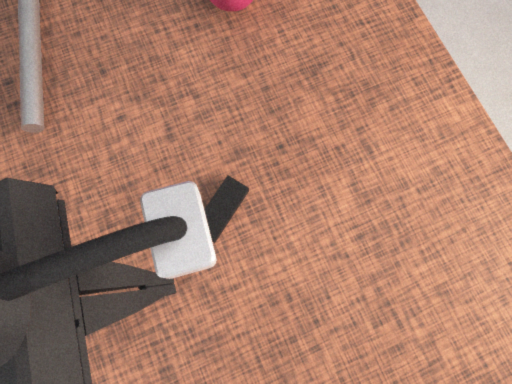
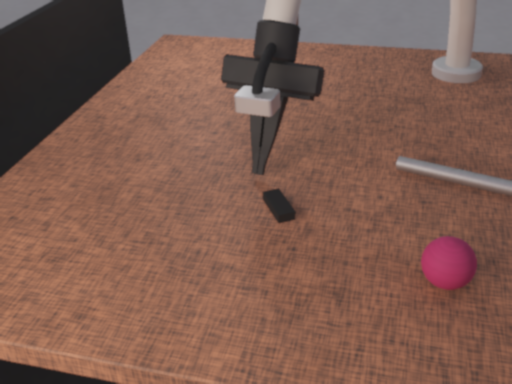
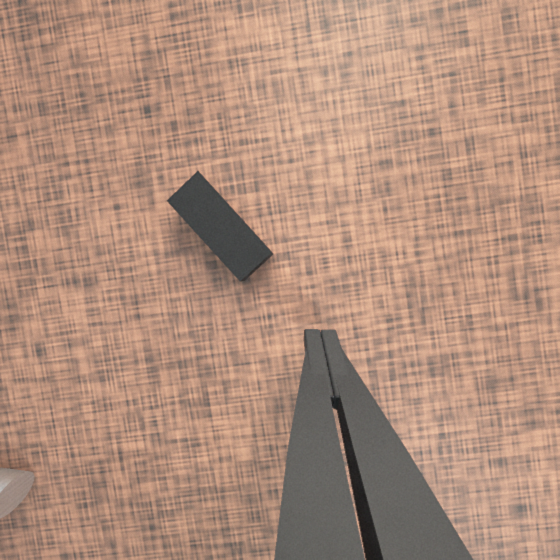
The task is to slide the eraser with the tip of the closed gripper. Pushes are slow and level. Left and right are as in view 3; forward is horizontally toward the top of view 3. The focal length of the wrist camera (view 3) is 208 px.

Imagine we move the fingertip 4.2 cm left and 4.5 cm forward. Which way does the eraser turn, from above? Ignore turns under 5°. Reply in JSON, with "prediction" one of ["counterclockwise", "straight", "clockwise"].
{"prediction": "straight"}
